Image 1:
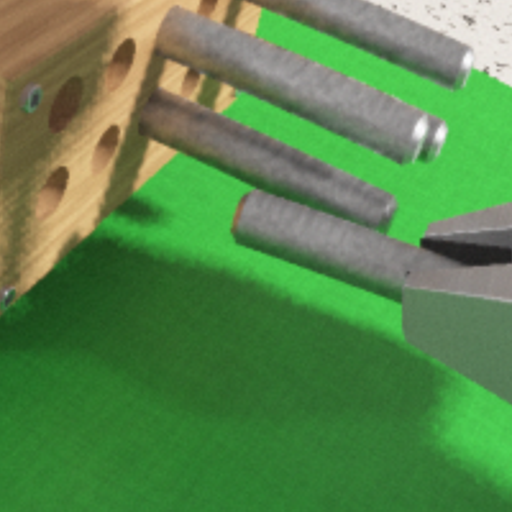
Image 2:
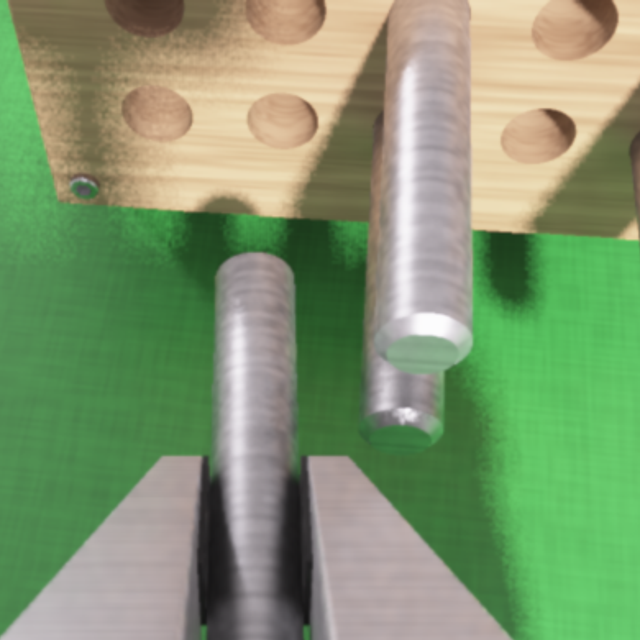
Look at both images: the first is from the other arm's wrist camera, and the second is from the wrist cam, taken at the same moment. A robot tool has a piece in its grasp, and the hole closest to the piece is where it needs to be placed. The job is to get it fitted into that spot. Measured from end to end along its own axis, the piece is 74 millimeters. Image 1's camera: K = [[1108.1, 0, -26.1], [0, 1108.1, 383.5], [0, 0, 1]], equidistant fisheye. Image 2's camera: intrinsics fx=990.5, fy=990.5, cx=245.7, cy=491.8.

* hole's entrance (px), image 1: (105, 149)
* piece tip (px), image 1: (238, 214)
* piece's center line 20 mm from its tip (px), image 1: (343, 251)
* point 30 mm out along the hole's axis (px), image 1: (246, 216)
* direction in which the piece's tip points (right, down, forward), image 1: [-0.86, -0.36, 0.36]
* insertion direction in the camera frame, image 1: [-0.81, -0.47, 0.35]
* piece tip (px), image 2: (254, 272)
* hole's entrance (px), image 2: (282, 121)
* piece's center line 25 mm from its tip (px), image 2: (254, 425)
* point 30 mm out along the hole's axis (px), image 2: (265, 284)
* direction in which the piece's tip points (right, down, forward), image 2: [0.00, -0.86, 0.51]
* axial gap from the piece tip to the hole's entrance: 29 mm
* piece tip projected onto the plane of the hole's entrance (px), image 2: (272, 117)
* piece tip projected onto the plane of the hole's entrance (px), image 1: (101, 149)
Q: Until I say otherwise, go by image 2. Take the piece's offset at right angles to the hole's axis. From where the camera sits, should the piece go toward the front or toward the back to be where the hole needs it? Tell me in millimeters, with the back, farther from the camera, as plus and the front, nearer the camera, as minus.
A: +1 mm
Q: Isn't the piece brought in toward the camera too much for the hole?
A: Yes
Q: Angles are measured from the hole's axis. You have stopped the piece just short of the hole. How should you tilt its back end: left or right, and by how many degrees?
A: Left, 5°
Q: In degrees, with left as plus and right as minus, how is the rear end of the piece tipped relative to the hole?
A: -5°
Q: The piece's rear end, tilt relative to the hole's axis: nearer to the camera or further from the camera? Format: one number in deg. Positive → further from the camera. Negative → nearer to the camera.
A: -5
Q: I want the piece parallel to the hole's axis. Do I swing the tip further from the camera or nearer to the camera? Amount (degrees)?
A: 5 degrees nearer
